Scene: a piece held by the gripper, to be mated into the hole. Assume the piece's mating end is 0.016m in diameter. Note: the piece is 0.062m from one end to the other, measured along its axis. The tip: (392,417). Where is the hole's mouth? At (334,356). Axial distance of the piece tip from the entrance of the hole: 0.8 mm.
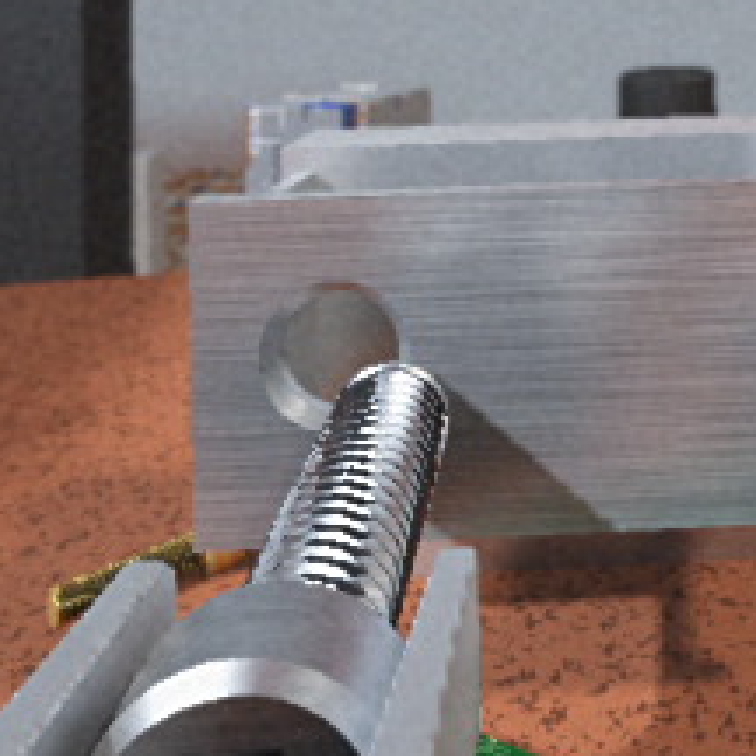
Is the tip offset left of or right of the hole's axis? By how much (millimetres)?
Right, 8.1 mm
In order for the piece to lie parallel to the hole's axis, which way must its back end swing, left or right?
Left
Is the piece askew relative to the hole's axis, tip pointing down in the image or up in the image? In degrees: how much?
Up, 4°
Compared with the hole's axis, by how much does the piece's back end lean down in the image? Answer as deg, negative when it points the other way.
+4
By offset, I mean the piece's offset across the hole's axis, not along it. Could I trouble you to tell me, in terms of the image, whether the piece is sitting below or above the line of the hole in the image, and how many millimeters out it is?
Below, 7.9 mm
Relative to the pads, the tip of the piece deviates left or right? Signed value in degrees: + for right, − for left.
-4
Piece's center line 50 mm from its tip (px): (283,705)
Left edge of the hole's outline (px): (273,357)
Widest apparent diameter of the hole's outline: 124 px
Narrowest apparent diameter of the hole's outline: 120 px
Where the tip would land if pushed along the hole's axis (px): (393,414)
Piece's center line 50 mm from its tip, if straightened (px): (246,671)
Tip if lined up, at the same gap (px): (332,359)
